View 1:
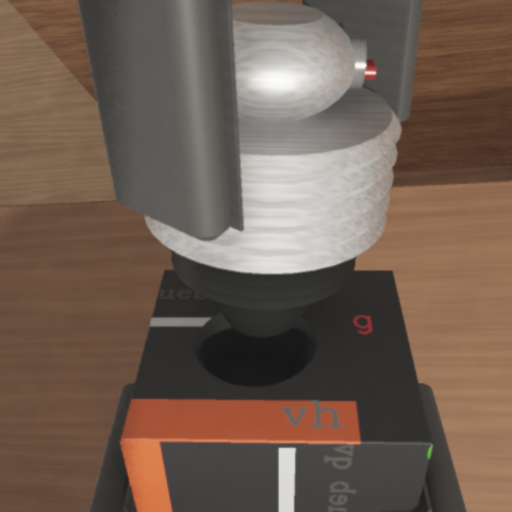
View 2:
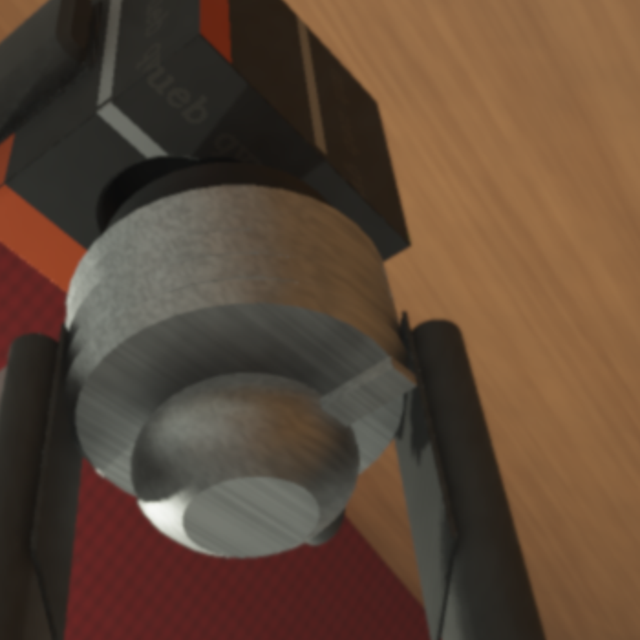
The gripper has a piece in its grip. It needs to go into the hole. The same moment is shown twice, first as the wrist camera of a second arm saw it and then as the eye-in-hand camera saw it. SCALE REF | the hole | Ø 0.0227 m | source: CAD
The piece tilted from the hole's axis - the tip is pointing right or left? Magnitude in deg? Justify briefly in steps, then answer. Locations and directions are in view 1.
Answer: Tip at [261, 314]
50 mm back along its center line: [270, 68]
If it were straight, that would be at [255, 71]
The difference has a component of 14.6 px right
At about 6.24 px/mm, that's 14.6 / 6.24 = 2.3 mm
Its rear end leans asin(2.3 / 50) = 3° that way, so its tip points left
So: 3 degrees left
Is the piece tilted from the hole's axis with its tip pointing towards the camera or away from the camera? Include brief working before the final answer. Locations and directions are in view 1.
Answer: Tip at [261, 314]
50 mm back along its center line: [270, 68]
If it were straight, that would be at [255, 71]
The difference has a component of 2.8 px away from the camera
At about 2.07 px/mm, that's 2.8 / 2.07 = 1.4 mm
Its rear end leans asin(1.4 / 50) = 2° that way, so its tip points towards the camera
So: Towards
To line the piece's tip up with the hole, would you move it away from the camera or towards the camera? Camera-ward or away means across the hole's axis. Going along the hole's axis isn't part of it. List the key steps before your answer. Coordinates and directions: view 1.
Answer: View 1: tip at [261, 314], hole at [255, 342]
View 2: tip at [215, 194], hole at [172, 216]
Let g be the gap along the axis, d the offset away from view 1's camera, and s the offset to the right in view 1
s ≈ 1.3 mm
In view 1 it looks 5.9 mm out along the axis: 0.74 g + 0.67 d = 5.9
In view 2 it looks -3.5 mm out along the axis: 0.64 g - 0.55 d + 0.54 s = -3.5
Solving: g = 0.5 mm, d = 8.2 mm
So: Towards
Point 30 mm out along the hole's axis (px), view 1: [251, 210]
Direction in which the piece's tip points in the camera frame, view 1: [-0.03, 0.80, 0.60]
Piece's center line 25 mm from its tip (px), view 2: [228, 309]
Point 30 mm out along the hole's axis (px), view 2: [168, 355]
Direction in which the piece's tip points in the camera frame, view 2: [-0.04, -0.63, 0.77]
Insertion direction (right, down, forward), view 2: [0.01, -0.62, 0.78]
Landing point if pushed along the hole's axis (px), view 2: [215, 192]
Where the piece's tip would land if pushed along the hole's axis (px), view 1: [261, 315]
